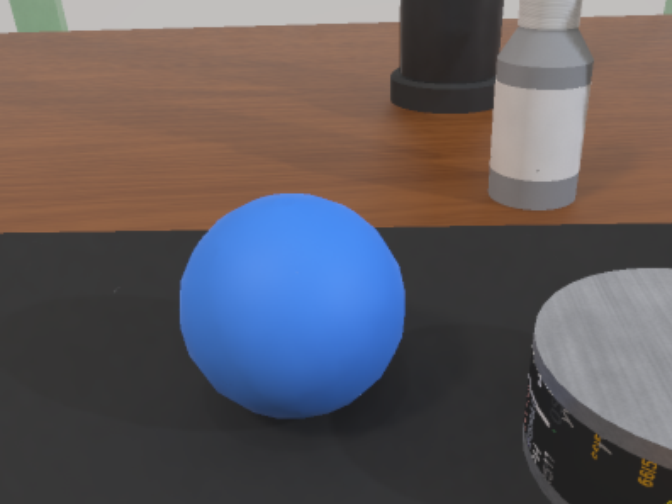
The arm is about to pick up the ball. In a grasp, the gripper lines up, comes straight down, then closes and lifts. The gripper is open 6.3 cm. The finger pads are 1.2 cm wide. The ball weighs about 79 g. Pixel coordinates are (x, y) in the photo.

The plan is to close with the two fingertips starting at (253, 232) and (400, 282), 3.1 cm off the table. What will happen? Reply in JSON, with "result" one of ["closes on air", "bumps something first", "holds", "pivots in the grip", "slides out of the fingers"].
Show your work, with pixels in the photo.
Way in: a finger hits the ball at (388, 248).
Answer: {"result": "bumps something first"}
